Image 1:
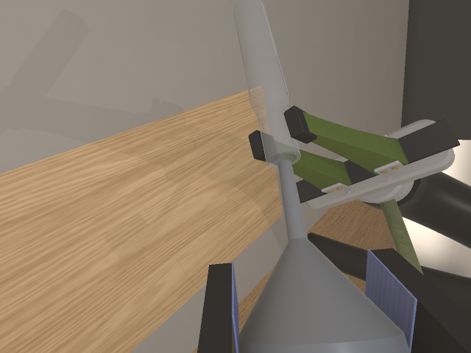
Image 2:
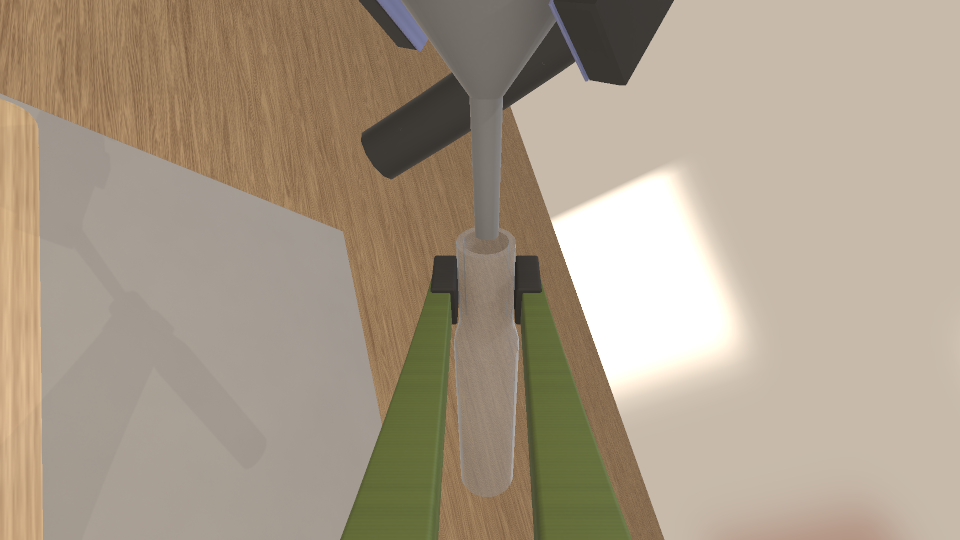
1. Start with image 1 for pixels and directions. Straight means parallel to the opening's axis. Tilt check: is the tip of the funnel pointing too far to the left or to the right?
right
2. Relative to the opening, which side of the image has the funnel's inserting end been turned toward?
Right
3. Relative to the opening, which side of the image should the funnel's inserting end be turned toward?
Left
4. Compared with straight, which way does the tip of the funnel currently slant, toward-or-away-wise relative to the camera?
Away from the camera
